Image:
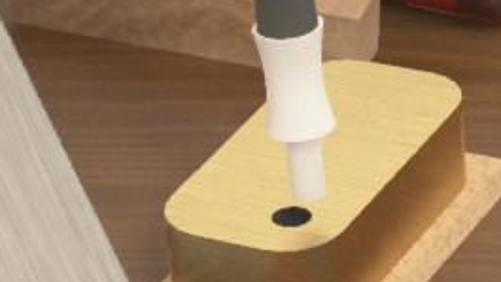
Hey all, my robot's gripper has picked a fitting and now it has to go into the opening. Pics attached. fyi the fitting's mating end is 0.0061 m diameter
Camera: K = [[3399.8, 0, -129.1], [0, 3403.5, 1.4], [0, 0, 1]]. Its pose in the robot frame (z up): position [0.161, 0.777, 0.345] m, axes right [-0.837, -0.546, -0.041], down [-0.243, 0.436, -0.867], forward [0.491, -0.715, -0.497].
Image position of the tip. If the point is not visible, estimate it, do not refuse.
[308, 194]
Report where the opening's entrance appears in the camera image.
[291, 216]
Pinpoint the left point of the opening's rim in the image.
[271, 218]
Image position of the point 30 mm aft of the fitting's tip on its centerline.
[288, 34]
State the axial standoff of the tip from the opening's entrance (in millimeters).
5.1 mm
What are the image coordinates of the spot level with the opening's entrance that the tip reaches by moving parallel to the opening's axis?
[310, 219]
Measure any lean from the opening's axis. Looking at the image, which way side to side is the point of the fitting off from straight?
Right
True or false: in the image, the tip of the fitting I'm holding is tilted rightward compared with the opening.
True
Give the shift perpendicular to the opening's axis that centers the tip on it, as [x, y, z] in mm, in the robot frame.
[3.4, 0.3, -0.4]
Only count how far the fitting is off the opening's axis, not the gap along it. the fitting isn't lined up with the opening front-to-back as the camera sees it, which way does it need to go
back, away from the camera
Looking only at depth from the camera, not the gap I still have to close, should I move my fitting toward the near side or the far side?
Toward the far side.
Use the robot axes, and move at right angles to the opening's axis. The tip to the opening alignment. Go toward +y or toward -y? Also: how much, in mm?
+y, 0.3 mm
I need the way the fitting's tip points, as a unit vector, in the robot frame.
[-0.16, 0.03, -0.99]
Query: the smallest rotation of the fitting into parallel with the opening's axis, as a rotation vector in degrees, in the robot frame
[-2, -3, 0]
